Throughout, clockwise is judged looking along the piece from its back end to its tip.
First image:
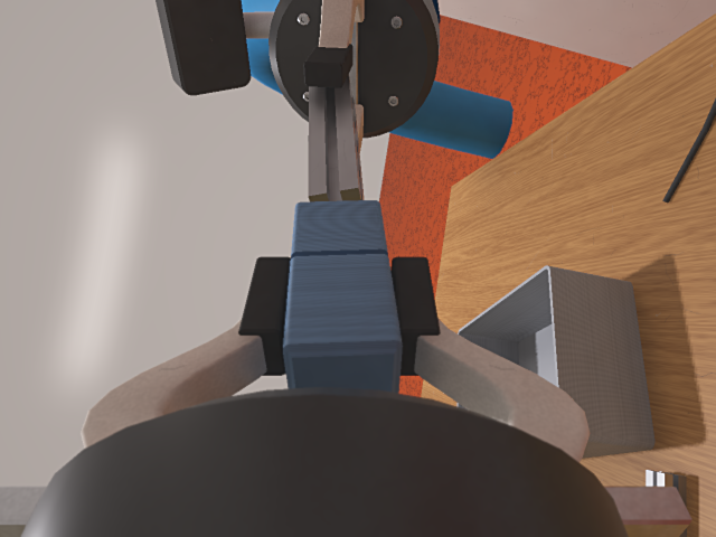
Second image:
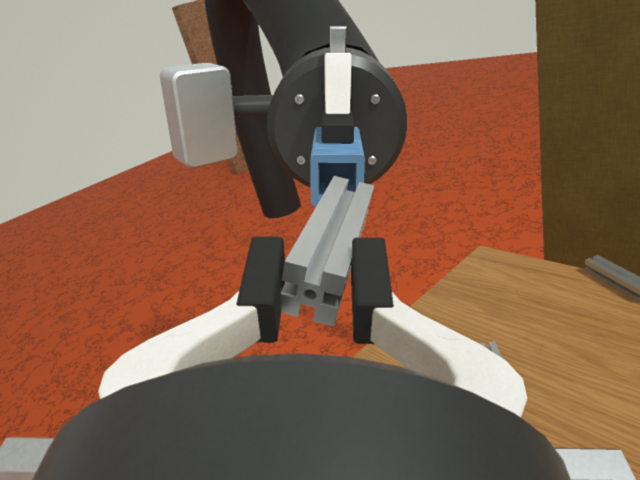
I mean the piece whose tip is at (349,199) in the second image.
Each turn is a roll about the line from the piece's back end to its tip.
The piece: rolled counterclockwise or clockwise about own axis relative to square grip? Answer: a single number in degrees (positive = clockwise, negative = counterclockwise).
10
